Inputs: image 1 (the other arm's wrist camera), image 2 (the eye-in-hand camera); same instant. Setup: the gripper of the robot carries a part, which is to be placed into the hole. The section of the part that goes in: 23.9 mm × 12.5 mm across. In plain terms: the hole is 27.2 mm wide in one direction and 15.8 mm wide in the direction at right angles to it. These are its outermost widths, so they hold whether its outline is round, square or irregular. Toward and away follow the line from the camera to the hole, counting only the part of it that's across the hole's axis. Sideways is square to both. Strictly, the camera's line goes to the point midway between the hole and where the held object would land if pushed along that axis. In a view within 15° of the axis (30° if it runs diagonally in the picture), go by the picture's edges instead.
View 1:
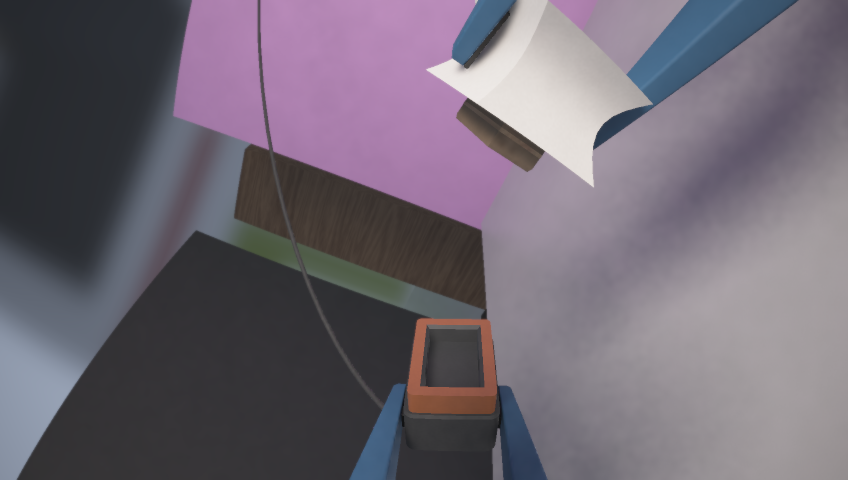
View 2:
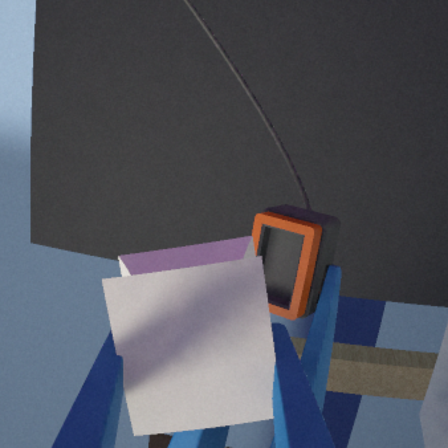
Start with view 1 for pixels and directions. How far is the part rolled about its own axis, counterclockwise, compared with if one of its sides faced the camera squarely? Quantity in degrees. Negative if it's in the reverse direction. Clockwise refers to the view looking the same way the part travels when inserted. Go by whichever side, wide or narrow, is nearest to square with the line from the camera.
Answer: +28
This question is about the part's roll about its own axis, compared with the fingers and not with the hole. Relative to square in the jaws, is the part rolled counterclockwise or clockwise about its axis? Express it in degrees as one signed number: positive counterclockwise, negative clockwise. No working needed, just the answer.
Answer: +10
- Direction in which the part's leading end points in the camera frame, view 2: [0.06, 0.00, 1.00]
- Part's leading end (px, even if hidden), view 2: (197, 311)
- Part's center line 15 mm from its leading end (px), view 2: (196, 330)
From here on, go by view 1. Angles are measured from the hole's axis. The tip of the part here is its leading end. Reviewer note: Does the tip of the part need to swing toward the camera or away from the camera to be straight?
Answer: The tip needs to swing 6° away from the camera.
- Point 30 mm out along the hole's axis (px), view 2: (234, 282)
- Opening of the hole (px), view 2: (275, 267)
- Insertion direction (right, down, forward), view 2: [0.60, 0.03, 0.80]
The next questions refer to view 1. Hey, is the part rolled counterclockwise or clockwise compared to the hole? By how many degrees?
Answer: 19 deg counterclockwise
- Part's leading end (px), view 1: (489, 142)
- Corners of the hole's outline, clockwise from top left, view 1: (429, 326), (477, 327), (480, 385), (423, 384)
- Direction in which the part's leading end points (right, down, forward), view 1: [-0.54, 0.77, 0.33]
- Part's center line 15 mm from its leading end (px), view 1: (524, 91)
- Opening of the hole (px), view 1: (453, 353)
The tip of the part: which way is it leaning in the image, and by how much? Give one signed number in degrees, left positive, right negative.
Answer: 33°
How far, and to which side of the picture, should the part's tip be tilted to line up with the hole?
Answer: 33° to the right
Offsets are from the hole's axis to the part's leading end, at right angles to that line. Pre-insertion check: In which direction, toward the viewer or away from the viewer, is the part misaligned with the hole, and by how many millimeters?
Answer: Away from the viewer, 1.5 mm
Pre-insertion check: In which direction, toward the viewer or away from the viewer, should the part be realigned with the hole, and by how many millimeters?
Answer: Toward the viewer, 1.5 mm
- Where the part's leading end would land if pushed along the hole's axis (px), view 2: (296, 270)
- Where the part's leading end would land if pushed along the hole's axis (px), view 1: (480, 351)
